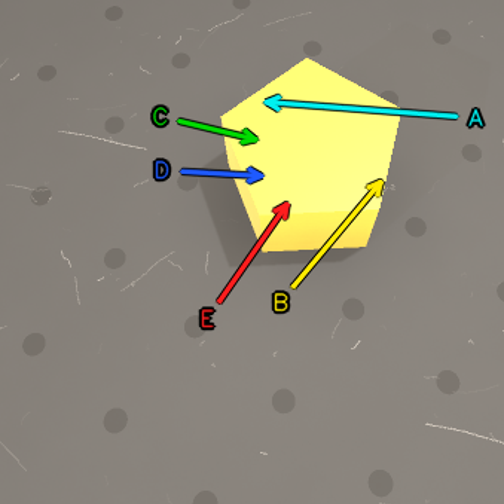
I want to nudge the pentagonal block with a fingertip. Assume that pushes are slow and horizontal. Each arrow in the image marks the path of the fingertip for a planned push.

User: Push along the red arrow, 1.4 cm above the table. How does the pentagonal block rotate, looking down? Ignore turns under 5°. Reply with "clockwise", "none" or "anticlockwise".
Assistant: none
